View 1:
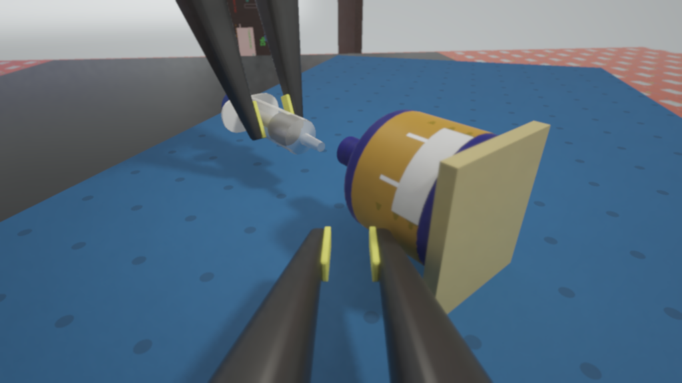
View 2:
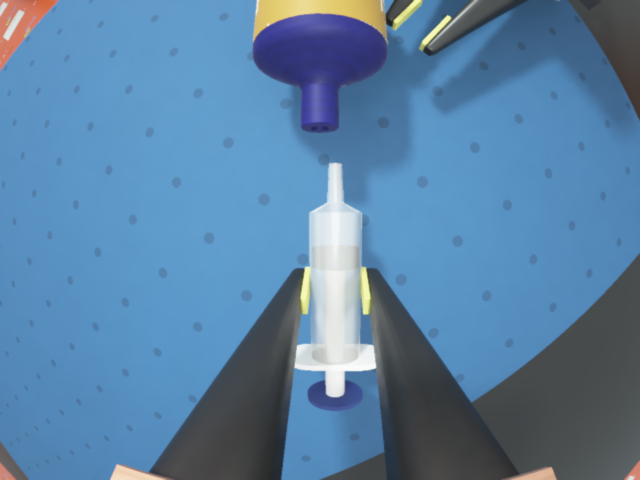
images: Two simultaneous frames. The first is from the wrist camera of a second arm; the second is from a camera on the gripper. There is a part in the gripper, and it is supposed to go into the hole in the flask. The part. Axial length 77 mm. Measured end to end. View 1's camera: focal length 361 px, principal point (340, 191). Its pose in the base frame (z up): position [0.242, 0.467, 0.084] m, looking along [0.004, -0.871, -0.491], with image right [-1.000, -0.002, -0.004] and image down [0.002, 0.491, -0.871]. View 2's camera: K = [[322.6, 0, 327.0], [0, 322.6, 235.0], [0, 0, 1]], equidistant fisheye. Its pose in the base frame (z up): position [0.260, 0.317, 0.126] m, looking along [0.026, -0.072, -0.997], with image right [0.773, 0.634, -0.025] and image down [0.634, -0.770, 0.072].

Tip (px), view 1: (321, 147)
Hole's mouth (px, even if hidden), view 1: (347, 150)
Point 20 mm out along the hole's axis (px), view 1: (317, 136)
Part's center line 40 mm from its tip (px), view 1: (272, 122)
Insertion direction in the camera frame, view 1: [0.63, 0.38, -0.68]
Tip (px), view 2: (335, 164)
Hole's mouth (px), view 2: (319, 128)
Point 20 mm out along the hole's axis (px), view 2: (319, 192)
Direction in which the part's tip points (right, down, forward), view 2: [0.00, -1.00, -0.07]
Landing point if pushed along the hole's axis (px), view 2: (335, 129)
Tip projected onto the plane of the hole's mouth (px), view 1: (338, 155)
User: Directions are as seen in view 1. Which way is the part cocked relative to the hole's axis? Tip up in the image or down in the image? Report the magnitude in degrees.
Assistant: 0 degrees
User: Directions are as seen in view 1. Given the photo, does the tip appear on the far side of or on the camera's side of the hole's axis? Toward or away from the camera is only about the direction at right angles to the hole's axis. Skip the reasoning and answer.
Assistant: Camera's side
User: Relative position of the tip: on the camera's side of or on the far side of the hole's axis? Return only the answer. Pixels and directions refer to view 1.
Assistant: Camera's side
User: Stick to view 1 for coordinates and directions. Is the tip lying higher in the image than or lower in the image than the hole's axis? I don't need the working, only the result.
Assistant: Lower
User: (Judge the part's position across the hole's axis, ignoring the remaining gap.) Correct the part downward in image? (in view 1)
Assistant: No
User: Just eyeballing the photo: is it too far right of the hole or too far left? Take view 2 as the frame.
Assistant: It's too far right.
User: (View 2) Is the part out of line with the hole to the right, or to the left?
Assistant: right
